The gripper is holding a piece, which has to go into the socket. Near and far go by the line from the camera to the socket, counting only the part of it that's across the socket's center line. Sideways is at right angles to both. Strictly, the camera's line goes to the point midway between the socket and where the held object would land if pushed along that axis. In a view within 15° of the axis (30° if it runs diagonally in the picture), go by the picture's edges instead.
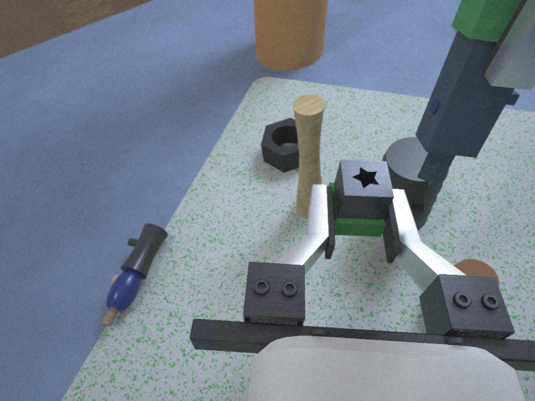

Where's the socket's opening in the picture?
[366, 177]
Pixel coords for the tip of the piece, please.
[428, 179]
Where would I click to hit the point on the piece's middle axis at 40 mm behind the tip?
[489, 51]
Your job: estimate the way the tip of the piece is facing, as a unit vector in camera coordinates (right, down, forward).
[-0.12, 0.78, 0.62]
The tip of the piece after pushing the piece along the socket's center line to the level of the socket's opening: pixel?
[424, 186]
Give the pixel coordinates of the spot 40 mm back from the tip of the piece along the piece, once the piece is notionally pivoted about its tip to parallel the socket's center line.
[494, 70]
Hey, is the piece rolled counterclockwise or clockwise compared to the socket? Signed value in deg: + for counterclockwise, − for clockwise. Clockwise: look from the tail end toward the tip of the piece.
-1
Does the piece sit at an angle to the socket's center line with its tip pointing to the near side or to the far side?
near side
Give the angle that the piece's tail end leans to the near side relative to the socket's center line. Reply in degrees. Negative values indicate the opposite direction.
-16
